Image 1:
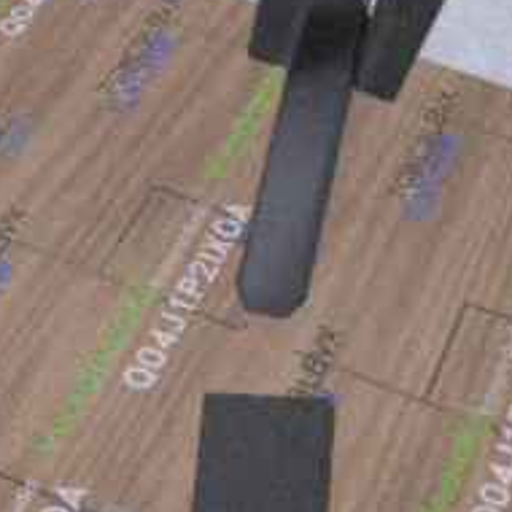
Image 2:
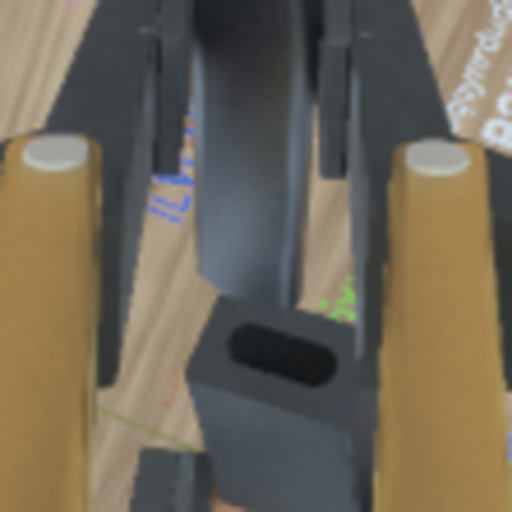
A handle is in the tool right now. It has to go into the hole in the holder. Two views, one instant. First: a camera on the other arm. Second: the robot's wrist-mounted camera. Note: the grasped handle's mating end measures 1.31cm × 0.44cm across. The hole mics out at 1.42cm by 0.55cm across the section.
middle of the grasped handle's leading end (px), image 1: (265, 314)
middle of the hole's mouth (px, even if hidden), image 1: (271, 401)
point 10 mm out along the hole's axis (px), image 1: (276, 345)
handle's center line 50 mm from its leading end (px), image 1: (325, 58)
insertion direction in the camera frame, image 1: [-0.08, 0.97, -0.23]
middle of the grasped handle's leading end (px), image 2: (248, 293)
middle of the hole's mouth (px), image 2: (282, 354)
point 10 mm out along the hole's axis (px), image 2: (273, 314)
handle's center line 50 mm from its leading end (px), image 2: (255, 53)
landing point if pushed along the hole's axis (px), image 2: (262, 355)
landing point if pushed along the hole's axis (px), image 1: (257, 400)
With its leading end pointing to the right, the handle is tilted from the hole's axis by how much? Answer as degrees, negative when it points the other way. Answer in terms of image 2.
-6
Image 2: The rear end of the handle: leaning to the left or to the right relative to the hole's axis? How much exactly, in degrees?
right, 6 deg
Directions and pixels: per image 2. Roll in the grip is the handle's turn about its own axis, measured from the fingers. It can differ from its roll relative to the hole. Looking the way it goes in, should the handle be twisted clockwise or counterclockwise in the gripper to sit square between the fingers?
It should be twisted counterclockwise in the gripper.
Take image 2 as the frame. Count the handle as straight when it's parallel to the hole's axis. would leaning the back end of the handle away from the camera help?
yes
